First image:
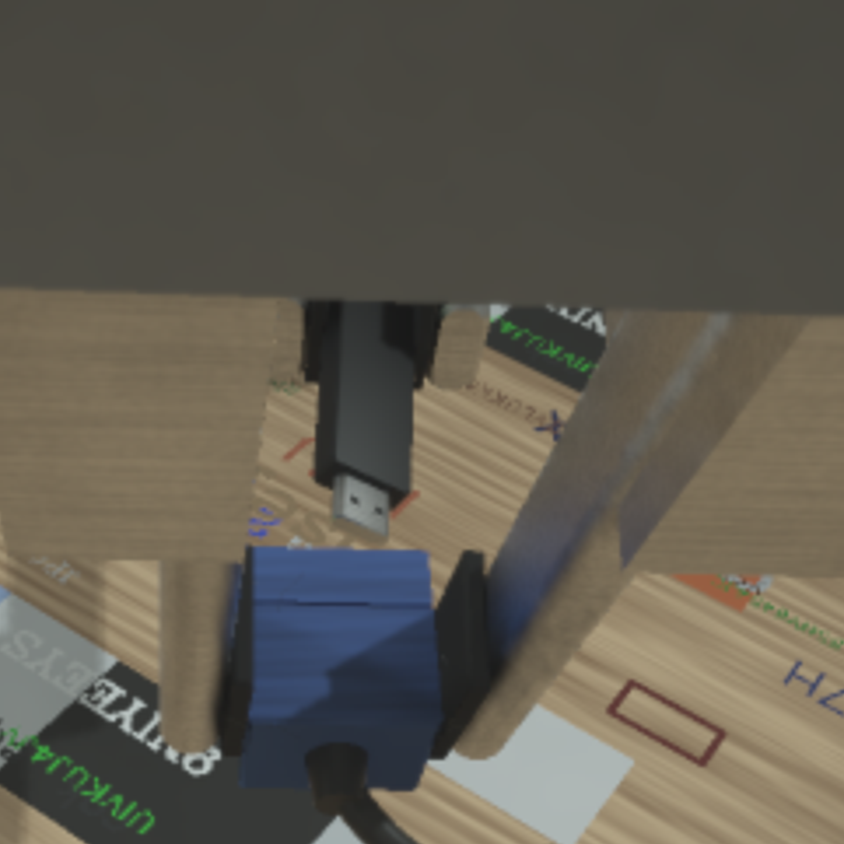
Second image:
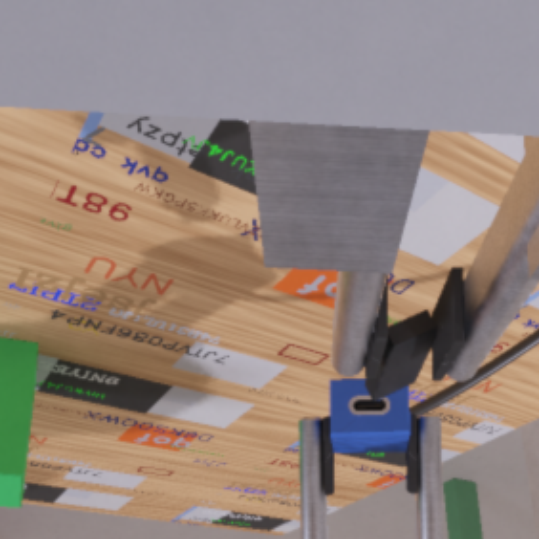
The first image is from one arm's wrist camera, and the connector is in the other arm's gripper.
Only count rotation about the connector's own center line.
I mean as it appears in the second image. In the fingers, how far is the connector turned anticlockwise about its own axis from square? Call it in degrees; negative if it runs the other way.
28
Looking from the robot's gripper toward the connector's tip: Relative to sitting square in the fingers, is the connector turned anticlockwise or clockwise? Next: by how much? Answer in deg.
anticlockwise, 28°
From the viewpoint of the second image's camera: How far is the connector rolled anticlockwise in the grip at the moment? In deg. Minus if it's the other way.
28
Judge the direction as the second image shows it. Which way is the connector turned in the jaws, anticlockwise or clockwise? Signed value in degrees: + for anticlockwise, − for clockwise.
28
